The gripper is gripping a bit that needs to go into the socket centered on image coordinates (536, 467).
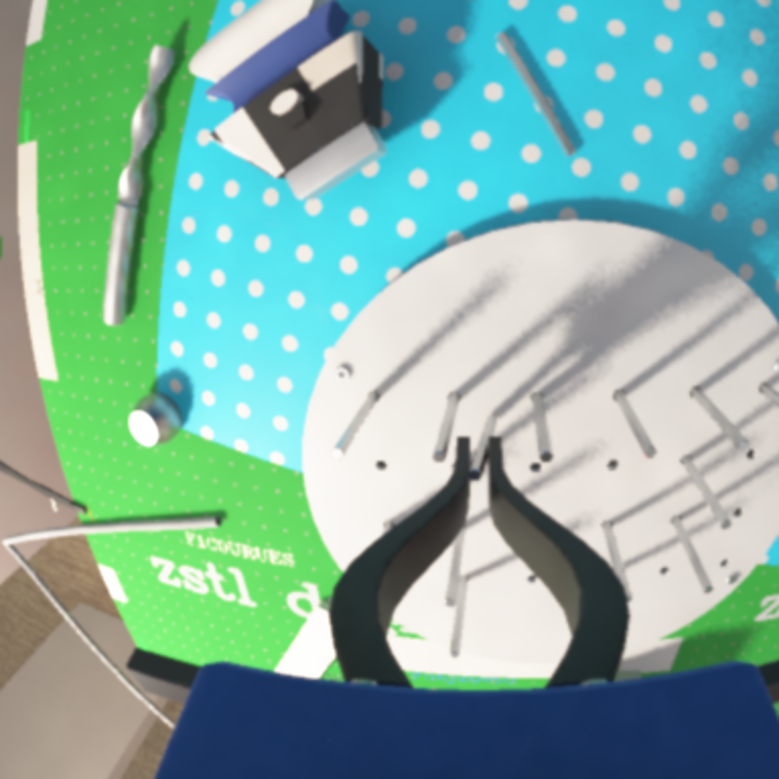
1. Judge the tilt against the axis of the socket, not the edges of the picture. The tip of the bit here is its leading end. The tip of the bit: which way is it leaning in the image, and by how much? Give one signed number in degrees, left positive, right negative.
-3.3°
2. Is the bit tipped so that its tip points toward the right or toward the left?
Its tip points toward the right.
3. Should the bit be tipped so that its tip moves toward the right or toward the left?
Its tip should move toward the left.
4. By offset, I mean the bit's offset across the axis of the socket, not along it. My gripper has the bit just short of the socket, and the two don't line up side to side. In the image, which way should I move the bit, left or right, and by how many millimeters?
Right, 16 mm
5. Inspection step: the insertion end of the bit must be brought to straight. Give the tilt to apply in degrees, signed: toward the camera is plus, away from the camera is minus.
7.2°
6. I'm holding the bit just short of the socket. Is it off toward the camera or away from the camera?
It's off toward the camera.
